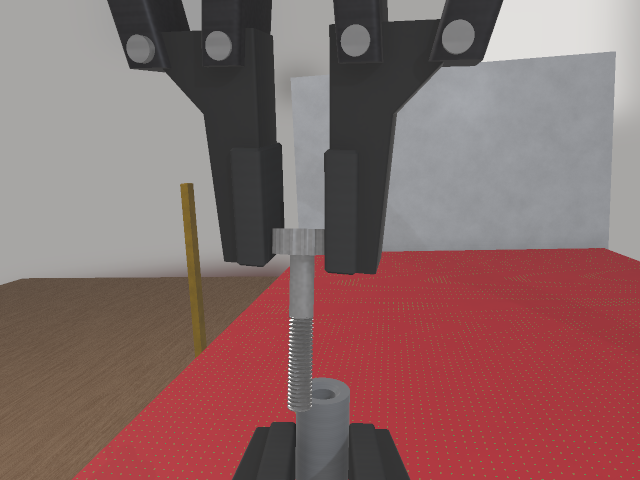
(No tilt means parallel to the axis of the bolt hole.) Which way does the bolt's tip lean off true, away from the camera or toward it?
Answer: Toward
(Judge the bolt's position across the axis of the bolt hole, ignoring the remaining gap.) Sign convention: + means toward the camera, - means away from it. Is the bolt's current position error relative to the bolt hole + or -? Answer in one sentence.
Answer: The error is +.
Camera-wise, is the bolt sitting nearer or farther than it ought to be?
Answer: nearer
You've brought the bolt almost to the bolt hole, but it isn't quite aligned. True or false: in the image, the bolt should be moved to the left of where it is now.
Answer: False
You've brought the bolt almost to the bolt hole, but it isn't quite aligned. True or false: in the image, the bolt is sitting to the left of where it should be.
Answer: True
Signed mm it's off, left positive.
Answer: 4.9 mm
